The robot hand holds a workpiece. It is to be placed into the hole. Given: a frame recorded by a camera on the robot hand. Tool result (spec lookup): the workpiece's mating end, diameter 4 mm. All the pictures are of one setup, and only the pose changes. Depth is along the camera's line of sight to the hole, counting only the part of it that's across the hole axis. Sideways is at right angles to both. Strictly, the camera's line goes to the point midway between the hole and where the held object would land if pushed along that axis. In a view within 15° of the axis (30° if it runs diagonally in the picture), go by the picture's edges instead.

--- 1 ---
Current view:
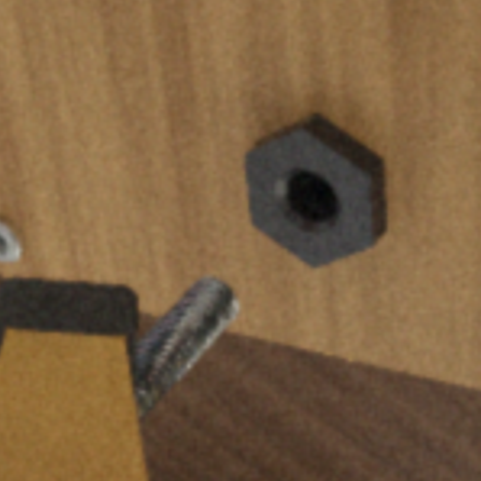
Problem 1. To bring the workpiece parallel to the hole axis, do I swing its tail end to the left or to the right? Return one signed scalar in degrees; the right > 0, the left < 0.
0

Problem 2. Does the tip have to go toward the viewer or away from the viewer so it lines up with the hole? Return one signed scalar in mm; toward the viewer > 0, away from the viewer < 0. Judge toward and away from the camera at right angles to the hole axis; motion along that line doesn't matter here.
0.0

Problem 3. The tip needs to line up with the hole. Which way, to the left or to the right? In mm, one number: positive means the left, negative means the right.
0.0

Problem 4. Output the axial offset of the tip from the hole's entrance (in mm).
14.1 mm

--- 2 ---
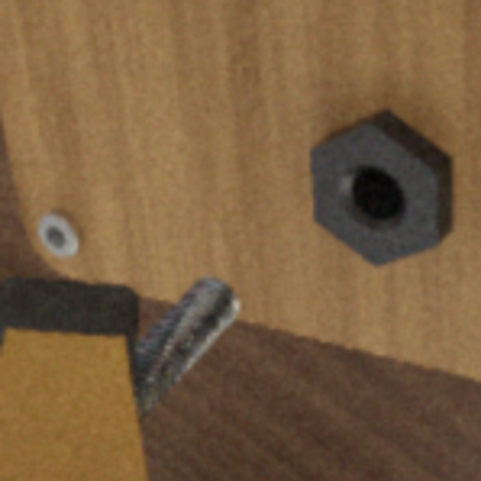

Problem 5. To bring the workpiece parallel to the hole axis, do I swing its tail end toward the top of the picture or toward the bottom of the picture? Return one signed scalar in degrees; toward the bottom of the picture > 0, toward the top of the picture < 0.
-2

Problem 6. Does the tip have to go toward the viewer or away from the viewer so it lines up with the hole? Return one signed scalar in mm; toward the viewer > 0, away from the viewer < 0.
2.7

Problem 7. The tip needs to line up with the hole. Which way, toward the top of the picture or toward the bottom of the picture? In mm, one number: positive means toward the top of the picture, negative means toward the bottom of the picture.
-2.9

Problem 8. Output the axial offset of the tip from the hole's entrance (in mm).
16.6 mm
